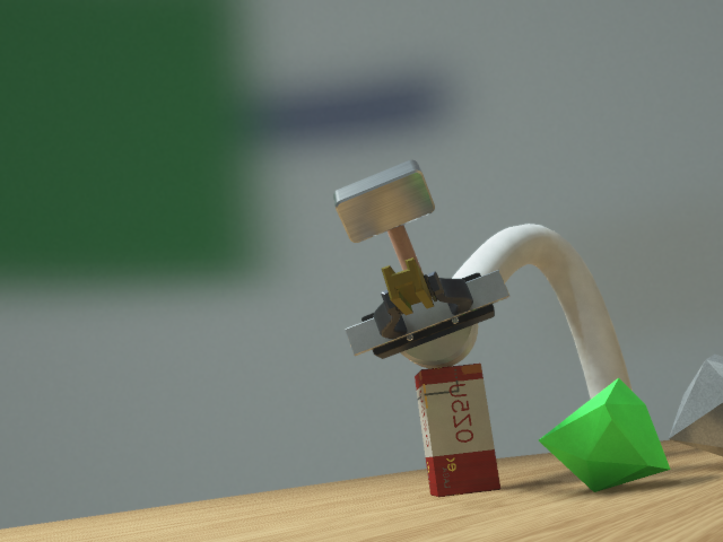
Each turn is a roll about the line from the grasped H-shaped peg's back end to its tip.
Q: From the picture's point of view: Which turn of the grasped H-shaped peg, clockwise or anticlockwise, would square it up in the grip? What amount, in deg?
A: Anticlockwise, 4°
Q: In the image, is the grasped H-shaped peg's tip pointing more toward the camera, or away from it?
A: Toward
